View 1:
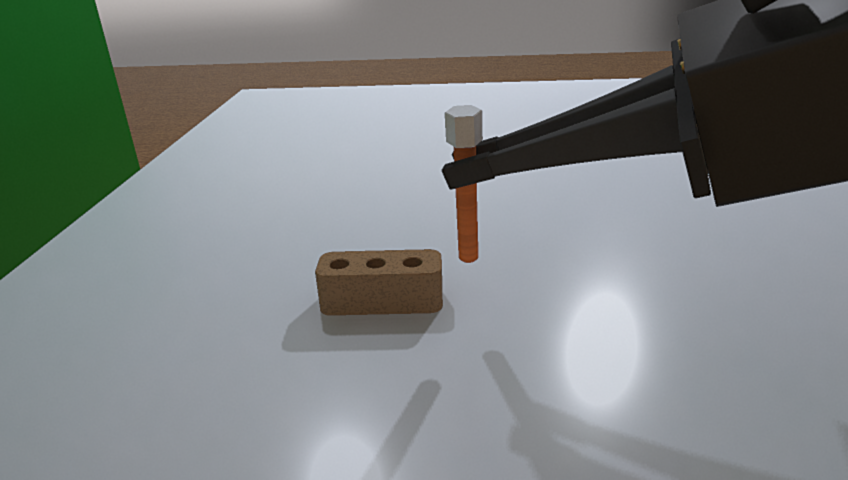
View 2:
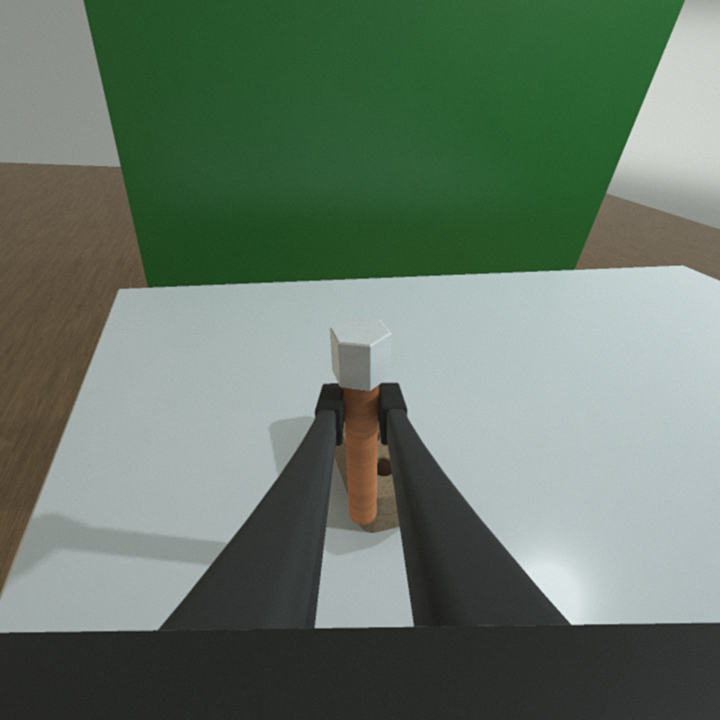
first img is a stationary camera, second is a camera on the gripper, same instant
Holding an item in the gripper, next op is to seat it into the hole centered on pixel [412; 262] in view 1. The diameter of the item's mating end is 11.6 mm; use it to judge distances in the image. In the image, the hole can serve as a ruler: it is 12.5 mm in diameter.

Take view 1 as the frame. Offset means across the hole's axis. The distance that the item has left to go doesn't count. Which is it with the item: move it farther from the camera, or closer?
Move it farther from the camera, 24.0 mm.
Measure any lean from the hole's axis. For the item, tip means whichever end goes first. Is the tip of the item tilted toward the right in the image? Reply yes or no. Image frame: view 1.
yes
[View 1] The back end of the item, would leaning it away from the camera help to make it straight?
Yes
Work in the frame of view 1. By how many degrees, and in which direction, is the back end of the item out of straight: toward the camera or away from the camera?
5°, toward the camera
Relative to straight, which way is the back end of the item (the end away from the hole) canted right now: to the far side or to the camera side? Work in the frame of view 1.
Camera side
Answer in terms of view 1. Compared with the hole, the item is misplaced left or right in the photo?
Right
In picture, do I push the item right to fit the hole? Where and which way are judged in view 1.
No
